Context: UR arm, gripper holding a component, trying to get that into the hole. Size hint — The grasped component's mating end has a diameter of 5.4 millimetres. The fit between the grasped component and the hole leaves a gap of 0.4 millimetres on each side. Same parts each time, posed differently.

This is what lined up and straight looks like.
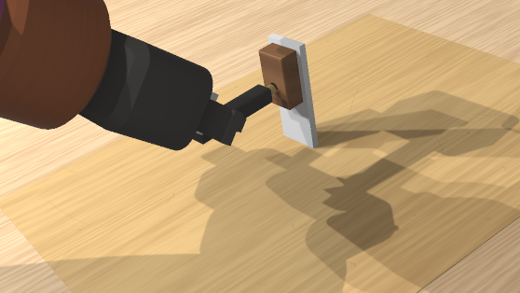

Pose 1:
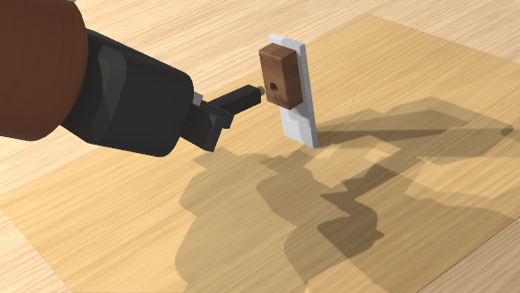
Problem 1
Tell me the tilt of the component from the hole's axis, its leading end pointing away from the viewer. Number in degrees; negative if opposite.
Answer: +5.2

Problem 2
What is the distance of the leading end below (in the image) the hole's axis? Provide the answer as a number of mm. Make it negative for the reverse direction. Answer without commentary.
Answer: -2

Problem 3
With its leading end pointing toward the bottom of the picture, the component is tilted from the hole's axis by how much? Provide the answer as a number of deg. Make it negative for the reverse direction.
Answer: +5.2

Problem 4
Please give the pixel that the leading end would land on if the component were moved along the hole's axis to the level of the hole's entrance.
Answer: (269, 85)

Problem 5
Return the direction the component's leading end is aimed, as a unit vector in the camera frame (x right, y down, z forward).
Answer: [0.74, -0.36, 0.57]

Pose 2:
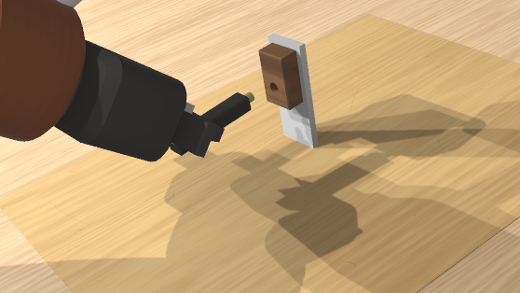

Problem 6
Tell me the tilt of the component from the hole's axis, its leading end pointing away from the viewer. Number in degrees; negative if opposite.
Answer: -2.5

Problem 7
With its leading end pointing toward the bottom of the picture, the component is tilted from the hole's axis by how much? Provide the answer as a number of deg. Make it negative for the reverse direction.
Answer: -2.0

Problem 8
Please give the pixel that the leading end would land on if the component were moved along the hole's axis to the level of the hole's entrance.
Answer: (263, 88)

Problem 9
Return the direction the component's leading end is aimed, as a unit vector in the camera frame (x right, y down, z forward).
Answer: [0.74, -0.50, 0.45]

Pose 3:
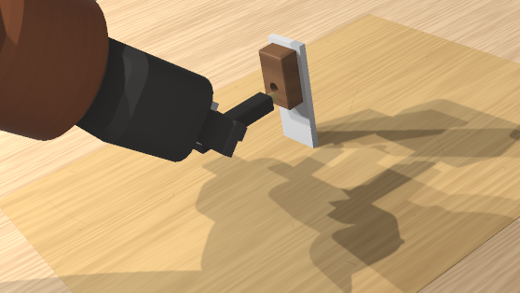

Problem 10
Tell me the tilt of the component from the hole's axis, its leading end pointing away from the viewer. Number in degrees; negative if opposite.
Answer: 0.0

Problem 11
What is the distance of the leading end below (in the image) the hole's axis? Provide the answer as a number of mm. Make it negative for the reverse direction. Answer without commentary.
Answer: +4

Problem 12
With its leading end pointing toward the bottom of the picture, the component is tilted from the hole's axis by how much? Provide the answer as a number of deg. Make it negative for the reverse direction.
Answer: 0.0

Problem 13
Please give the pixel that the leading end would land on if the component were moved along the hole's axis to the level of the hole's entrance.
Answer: (283, 90)

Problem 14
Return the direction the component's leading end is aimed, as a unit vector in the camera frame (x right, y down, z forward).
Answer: [0.74, -0.47, 0.49]

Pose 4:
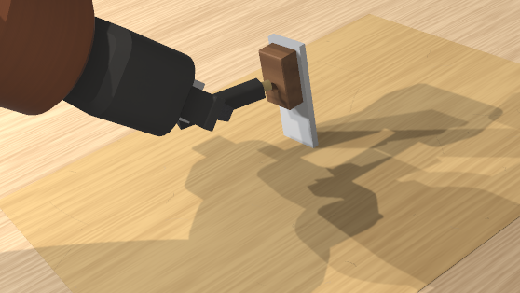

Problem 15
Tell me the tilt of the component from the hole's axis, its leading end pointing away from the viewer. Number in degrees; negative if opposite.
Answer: -17.4

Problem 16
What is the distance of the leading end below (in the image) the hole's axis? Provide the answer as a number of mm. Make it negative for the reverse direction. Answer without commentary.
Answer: -3

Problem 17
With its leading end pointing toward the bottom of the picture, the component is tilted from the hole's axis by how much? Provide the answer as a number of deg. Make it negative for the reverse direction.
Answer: +10.0

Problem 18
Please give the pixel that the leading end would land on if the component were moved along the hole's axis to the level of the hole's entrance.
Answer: (273, 82)

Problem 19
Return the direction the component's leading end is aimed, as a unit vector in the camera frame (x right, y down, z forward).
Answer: [0.91, -0.35, 0.21]

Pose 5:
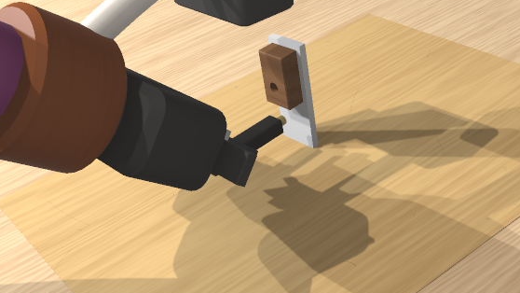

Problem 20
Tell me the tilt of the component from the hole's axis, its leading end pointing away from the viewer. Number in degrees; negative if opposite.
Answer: 0.0

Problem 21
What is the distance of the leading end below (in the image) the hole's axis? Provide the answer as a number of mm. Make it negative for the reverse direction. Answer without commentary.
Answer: +17

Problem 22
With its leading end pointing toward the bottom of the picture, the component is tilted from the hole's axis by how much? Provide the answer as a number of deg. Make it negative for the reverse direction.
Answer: 0.0

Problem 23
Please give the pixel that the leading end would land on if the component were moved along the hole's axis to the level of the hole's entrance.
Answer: (284, 118)

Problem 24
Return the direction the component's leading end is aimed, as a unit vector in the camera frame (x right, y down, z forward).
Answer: [0.74, -0.47, 0.49]

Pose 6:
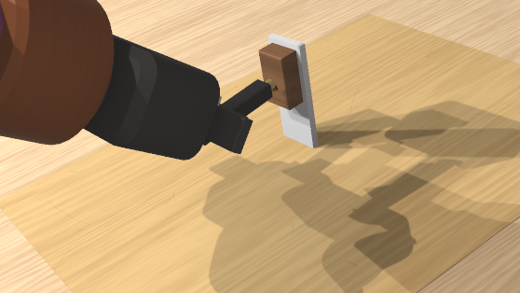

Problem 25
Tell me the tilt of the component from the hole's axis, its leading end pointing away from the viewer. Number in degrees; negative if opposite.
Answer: +0.6

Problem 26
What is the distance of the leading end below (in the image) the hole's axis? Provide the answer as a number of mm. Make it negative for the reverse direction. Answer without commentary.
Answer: -3

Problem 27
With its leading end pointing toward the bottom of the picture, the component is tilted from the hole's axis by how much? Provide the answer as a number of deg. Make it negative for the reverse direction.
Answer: -3.7

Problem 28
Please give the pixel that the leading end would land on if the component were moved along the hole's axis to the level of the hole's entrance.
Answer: (279, 78)

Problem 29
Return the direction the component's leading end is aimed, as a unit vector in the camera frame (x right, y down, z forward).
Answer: [0.70, -0.52, 0.49]

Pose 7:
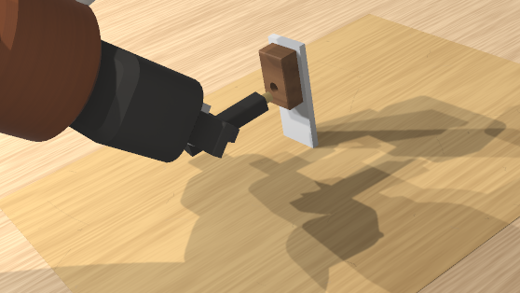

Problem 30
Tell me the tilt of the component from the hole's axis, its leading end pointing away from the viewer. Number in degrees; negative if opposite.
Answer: -11.4

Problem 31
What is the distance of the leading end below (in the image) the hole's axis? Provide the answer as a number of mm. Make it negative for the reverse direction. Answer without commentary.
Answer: +3

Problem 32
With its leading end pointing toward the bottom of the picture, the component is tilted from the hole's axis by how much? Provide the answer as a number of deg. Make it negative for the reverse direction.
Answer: -0.1

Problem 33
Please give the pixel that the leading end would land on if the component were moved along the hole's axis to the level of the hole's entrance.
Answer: (280, 89)

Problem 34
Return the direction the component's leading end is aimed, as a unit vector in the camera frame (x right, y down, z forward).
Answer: [0.81, -0.50, 0.31]
